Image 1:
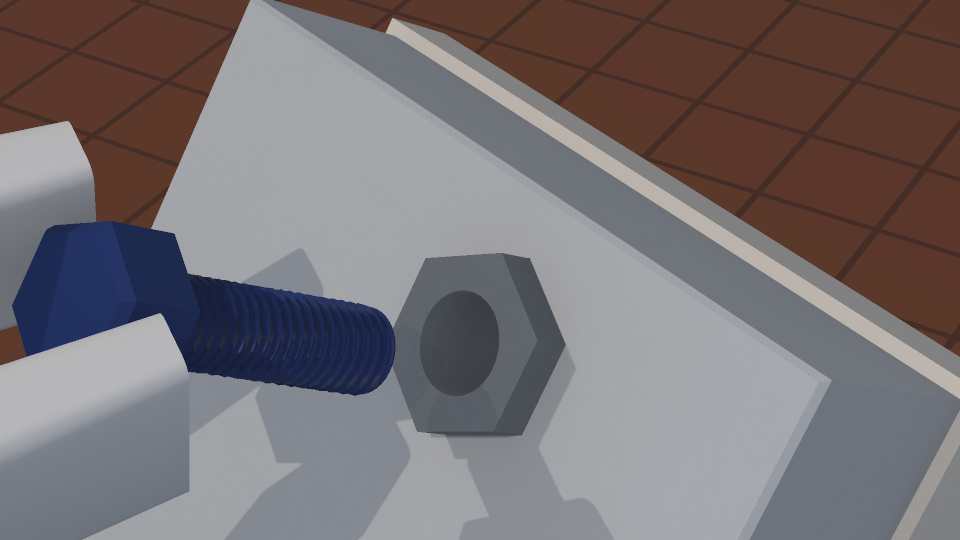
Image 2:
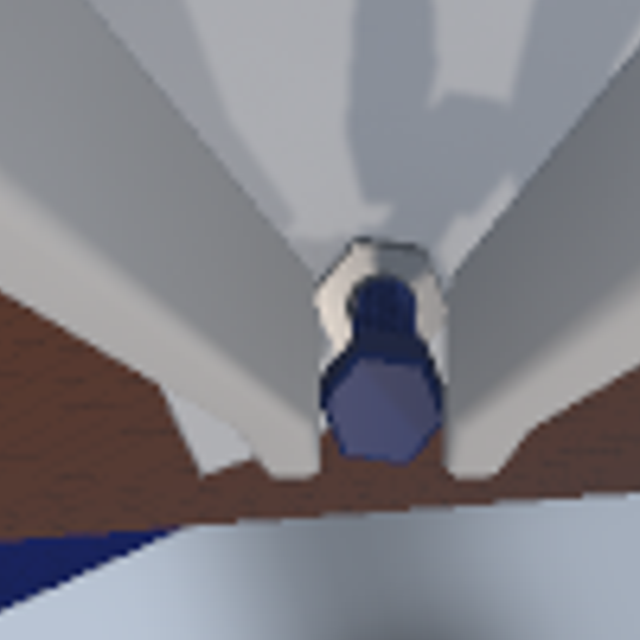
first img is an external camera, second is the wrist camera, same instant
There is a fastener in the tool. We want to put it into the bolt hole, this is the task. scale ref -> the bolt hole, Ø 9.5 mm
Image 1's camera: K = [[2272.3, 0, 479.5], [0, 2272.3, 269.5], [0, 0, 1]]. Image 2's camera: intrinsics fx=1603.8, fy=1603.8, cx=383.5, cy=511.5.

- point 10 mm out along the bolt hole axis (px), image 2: [381, 332]
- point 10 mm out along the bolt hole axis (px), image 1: [381, 331]
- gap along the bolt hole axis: 9.3 mm
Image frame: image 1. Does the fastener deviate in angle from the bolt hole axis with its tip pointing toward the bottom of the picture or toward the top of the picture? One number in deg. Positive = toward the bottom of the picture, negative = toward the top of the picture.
1
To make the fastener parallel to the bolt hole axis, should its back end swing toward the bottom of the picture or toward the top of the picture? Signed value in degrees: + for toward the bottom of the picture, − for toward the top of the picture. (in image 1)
1
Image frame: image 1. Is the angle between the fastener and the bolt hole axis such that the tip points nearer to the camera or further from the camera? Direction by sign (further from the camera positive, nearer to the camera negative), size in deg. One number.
1
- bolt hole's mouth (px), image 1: [458, 343]
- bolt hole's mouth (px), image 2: [381, 307]
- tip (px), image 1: [364, 350]
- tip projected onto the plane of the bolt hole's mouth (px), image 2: [385, 285]
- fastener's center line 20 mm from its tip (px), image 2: [384, 365]
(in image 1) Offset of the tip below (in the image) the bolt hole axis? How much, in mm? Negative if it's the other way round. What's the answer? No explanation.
1.9
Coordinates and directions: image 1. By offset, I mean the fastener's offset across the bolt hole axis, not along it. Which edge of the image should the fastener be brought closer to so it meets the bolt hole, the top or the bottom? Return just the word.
top
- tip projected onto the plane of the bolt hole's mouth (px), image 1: [436, 360]
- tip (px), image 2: [385, 307]
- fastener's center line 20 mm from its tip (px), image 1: [195, 323]
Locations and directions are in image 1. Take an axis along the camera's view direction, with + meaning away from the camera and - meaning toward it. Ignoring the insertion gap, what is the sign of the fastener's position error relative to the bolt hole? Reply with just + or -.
+
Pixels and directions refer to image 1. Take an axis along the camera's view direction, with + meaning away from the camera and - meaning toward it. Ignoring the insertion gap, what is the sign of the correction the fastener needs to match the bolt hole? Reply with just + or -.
-
